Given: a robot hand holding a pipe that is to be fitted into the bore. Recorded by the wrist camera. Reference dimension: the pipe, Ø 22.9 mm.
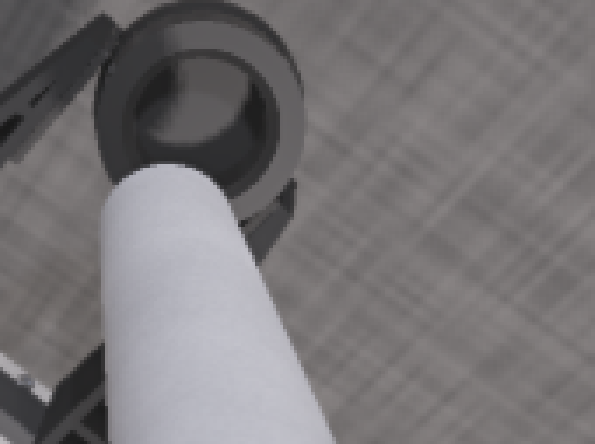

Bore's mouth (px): (200, 129)
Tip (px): (166, 231)
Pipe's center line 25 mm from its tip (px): (177, 278)
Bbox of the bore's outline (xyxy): [132, 60, 269, 195]
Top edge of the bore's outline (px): (202, 59)
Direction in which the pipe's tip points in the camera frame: [-0.03, -0.39, 0.92]
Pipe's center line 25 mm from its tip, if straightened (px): (166, 280)
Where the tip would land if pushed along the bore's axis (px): (166, 198)
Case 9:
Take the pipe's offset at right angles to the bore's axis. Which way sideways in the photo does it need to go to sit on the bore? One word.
right
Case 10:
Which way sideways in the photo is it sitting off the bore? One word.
left
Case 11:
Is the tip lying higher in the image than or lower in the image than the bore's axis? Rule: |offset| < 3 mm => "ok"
Lower
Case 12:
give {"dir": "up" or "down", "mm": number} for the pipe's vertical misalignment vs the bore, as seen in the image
{"dir": "down", "mm": 12.9}
